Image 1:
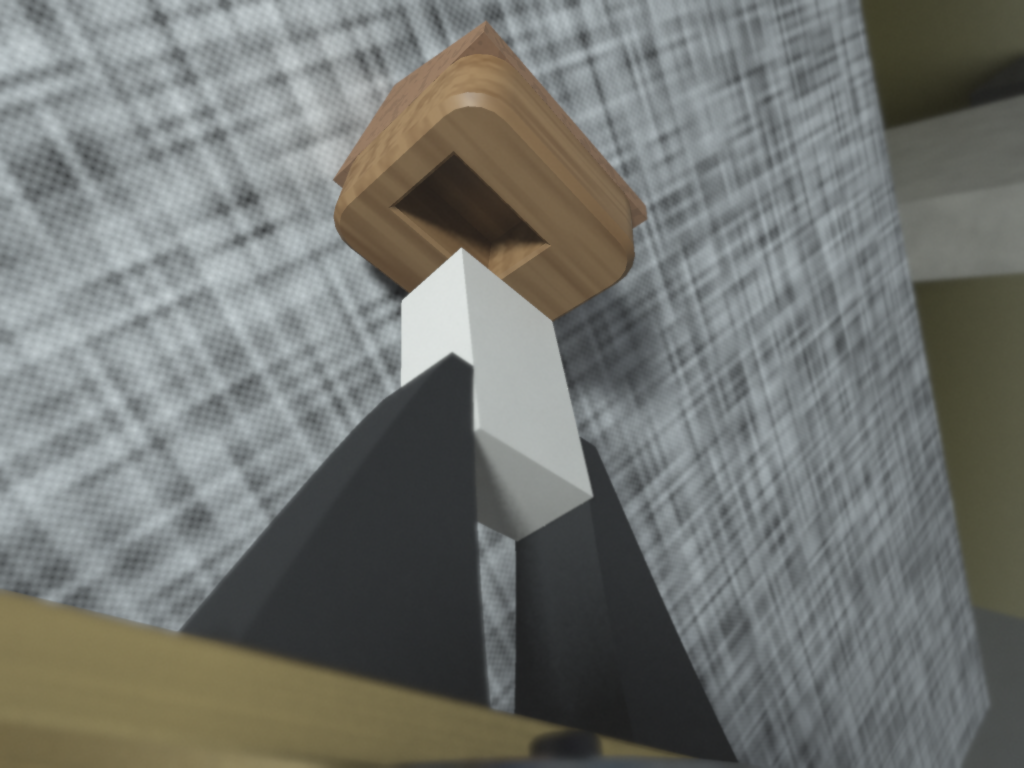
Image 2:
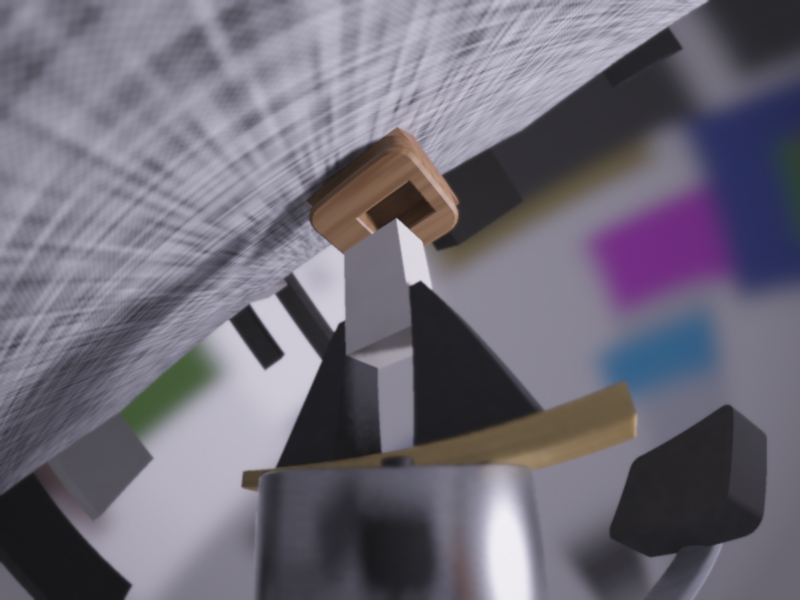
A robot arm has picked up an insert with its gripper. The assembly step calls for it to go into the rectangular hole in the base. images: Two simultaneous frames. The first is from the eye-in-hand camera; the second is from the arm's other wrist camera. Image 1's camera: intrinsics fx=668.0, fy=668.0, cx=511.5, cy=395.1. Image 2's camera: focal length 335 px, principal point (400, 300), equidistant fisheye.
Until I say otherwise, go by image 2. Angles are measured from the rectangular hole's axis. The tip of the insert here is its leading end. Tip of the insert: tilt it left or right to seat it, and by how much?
Right by 2.4°
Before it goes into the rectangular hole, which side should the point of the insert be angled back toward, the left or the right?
It should be angled back toward the right.
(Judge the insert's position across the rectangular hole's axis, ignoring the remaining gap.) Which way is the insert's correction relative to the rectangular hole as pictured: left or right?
Right
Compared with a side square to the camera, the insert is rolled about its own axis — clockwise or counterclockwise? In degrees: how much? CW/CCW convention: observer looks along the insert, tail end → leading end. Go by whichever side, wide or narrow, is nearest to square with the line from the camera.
counterclockwise, 34.8°
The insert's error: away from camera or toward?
Away from the camera.
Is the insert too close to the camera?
No.
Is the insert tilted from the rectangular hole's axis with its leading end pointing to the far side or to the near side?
near side
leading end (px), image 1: (479, 311)
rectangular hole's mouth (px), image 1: (471, 227)
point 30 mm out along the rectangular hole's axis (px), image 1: (451, 343)
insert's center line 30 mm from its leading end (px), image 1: (494, 443)
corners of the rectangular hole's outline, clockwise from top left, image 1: (393, 208), (453, 156), (545, 245), (485, 286)
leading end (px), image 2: (382, 247)
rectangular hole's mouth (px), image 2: (396, 214)
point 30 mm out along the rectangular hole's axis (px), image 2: (401, 265)
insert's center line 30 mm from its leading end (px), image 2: (391, 323)
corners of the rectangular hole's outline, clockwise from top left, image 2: (358, 218), (408, 181), (434, 211), (384, 244)
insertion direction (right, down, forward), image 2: [-0.06, -0.71, 0.70]
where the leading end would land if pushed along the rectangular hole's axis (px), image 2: (381, 220)
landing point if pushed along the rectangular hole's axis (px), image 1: (487, 250)
